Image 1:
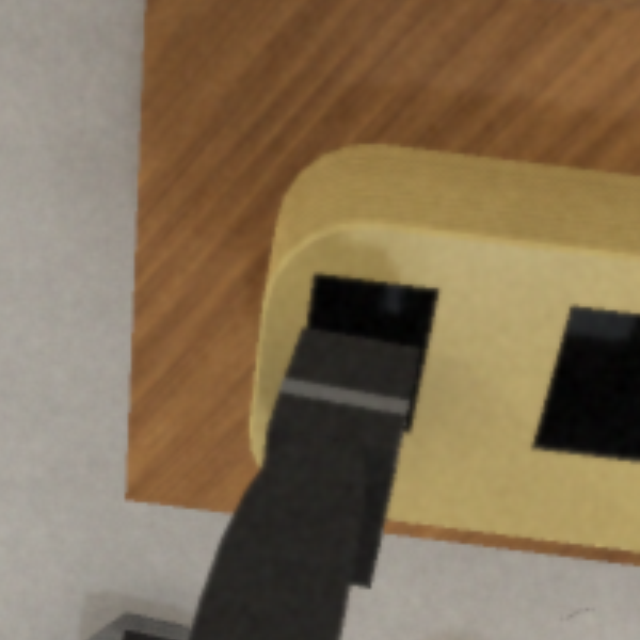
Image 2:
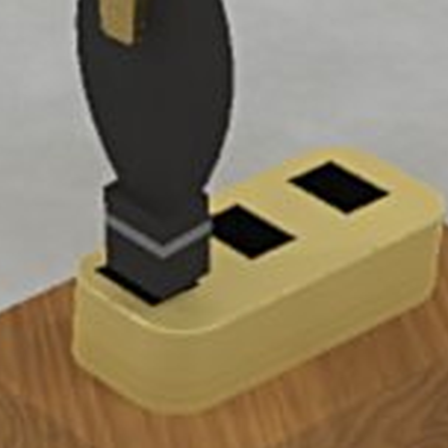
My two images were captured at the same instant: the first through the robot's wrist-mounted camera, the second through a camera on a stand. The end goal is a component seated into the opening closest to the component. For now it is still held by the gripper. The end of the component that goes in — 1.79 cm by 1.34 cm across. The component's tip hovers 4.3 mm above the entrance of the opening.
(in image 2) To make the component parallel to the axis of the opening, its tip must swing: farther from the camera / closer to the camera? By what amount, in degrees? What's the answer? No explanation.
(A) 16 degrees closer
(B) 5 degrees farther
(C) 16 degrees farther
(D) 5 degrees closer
D
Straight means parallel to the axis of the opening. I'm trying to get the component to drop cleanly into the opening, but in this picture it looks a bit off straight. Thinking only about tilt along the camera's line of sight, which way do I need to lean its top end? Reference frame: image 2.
Away from the camera
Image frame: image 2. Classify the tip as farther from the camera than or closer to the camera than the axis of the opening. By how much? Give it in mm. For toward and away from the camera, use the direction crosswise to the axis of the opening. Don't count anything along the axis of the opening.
closer, 3.3 mm
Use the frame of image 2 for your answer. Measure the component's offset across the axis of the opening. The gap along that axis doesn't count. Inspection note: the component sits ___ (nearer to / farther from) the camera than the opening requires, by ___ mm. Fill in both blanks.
Nearer to, 3.3 mm
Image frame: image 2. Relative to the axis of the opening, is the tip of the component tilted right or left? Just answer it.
right
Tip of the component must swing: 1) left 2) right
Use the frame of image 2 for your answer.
1
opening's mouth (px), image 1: [363, 356]
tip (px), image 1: [350, 404]
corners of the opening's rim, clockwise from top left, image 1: [315, 275], [436, 291], [408, 431], [296, 416]
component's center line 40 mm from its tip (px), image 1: [290, 618]
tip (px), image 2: [157, 270]
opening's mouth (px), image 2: [146, 277]
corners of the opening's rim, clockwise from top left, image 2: [94, 270], [141, 248], [199, 284], [152, 306]
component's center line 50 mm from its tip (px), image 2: [154, 81]
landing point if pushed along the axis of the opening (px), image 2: [156, 286]
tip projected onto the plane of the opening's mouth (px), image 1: [351, 385]
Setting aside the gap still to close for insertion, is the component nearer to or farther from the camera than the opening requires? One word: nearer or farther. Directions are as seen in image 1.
farther
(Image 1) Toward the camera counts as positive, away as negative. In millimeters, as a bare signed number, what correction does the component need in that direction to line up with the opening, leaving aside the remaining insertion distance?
3.8
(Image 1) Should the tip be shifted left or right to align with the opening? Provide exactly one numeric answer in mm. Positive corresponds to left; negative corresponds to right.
-1.2
